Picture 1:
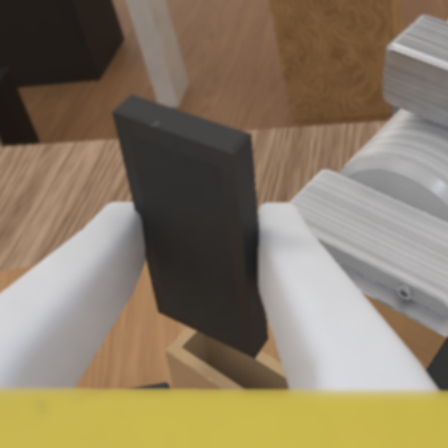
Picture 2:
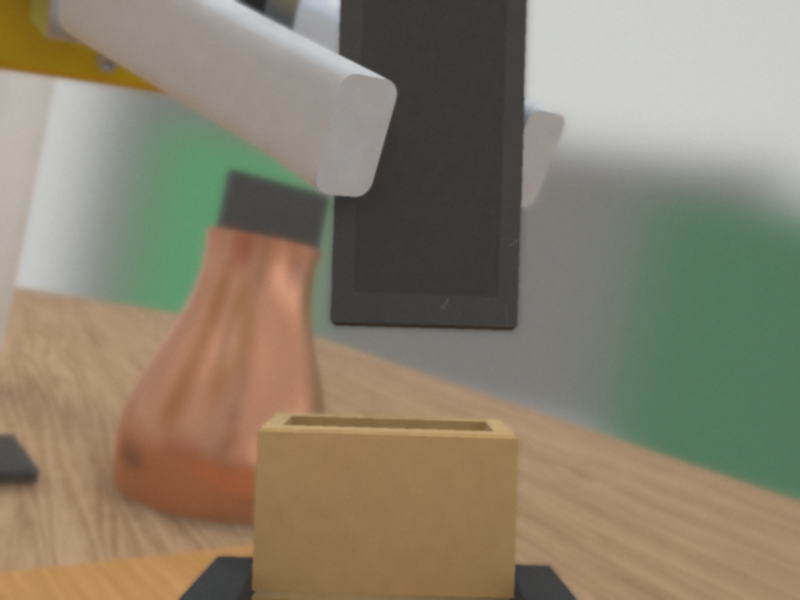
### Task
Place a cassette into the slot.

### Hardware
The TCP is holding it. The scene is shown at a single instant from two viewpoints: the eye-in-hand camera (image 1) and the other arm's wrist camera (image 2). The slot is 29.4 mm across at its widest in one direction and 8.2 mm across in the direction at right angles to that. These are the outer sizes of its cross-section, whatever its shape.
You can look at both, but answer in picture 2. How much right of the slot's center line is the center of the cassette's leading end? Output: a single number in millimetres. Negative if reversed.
4.5
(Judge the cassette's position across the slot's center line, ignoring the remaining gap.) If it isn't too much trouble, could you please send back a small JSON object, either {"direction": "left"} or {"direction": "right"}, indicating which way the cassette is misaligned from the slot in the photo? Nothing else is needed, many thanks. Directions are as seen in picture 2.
{"direction": "right"}
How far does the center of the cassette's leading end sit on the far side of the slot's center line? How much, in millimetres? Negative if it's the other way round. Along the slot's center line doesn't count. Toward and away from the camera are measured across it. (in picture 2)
1.9
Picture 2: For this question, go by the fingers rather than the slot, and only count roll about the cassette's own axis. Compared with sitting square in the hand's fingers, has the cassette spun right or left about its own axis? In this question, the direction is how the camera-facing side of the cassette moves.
Left
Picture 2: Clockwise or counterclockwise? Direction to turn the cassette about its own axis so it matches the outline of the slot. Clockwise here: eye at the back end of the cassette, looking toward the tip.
Clockwise
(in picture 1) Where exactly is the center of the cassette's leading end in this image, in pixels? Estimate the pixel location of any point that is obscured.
[212, 327]
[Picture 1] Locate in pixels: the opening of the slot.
[236, 365]
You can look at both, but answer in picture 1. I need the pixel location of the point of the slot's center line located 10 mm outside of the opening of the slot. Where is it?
[233, 340]
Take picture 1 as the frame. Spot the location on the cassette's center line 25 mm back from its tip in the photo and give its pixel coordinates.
[201, 257]
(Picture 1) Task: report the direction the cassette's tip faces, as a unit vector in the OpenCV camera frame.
[0.07, 0.76, 0.65]
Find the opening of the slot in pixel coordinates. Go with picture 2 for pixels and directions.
[388, 423]
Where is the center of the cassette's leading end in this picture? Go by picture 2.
[422, 328]
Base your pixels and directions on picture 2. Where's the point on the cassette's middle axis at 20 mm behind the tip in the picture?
[426, 193]
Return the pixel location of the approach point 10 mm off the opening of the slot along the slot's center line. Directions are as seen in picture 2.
[390, 354]
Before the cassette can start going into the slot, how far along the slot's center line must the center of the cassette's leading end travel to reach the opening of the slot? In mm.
13.9 mm
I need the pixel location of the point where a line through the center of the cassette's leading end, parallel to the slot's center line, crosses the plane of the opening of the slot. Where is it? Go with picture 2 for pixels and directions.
[419, 422]
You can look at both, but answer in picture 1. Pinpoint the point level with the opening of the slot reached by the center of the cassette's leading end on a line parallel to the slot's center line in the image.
[217, 361]
